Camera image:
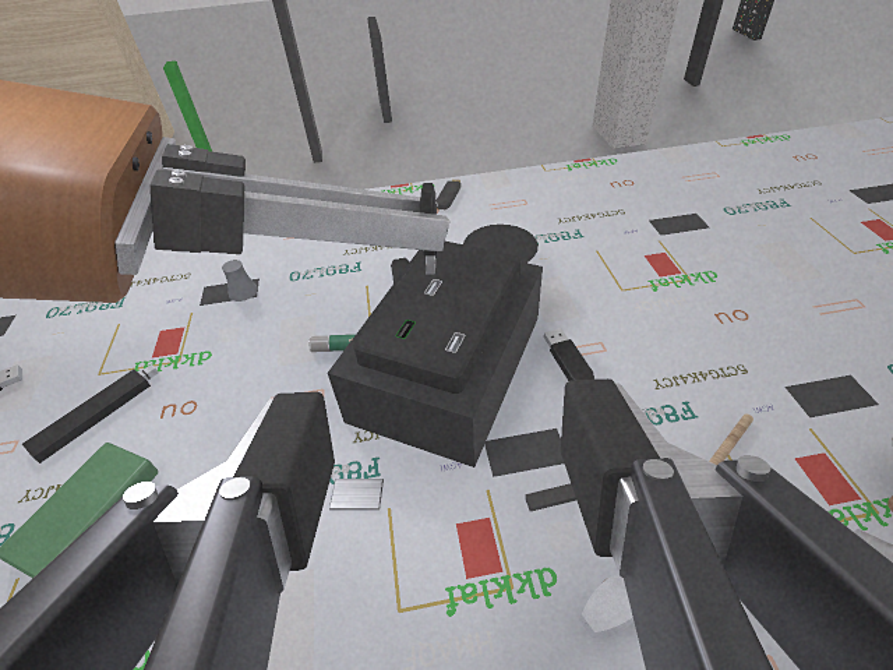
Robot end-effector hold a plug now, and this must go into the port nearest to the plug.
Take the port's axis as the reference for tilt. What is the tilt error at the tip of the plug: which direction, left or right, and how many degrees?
Left, 2°
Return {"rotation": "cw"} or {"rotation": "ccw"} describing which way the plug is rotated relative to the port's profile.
{"rotation": "ccw"}
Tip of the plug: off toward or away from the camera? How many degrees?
Toward, 4°
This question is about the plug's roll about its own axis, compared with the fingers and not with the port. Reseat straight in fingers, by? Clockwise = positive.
-20°
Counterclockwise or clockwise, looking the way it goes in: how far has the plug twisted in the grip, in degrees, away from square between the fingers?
clockwise, 20 degrees
